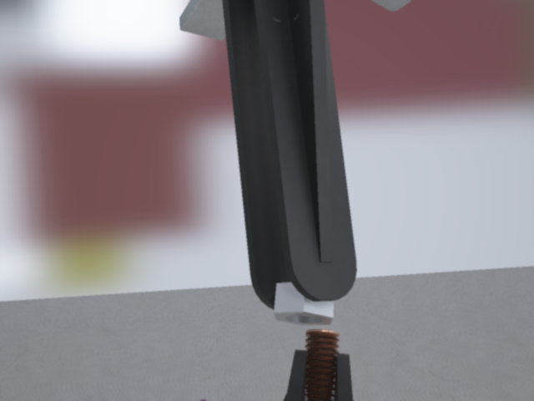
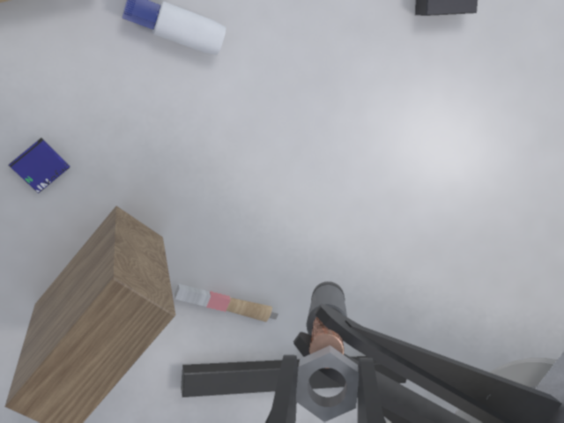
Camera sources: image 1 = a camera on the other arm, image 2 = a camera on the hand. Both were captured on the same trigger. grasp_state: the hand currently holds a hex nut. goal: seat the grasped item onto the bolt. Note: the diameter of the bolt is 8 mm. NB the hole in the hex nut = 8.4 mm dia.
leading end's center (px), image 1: [303, 319]
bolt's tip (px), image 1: [322, 332]
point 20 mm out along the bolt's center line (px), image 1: [327, 248]
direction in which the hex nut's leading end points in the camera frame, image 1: [-0.10, 0.91, -0.40]
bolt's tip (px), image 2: [326, 351]
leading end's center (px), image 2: [327, 378]
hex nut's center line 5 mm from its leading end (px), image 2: [327, 384]
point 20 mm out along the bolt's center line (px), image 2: [326, 376]
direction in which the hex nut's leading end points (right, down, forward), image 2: [0.09, 0.02, 1.00]
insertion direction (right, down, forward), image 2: [0.09, 0.02, 1.00]
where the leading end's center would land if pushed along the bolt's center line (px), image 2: [327, 375]
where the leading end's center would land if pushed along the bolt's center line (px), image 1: [302, 327]
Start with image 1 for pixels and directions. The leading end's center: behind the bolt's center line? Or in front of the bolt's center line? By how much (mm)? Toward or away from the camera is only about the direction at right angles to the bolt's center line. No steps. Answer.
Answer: 3.3 mm in front
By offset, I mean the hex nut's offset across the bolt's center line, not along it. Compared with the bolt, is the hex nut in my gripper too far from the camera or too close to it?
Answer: It's too close to the camera.
